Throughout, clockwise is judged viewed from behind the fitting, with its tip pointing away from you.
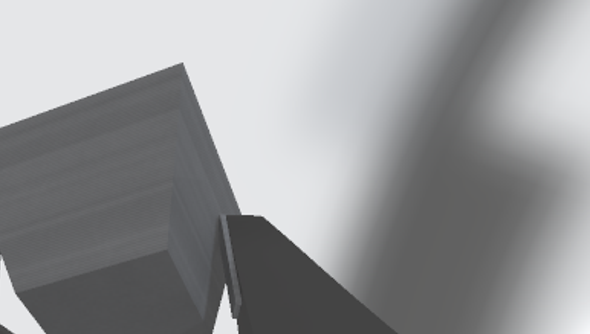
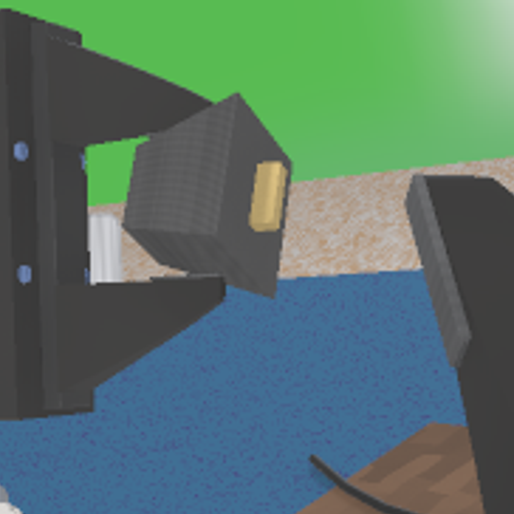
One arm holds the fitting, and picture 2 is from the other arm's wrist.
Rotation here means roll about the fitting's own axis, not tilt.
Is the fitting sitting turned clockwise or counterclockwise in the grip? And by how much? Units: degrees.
23° counterclockwise
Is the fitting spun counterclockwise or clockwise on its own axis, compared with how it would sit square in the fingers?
Counterclockwise
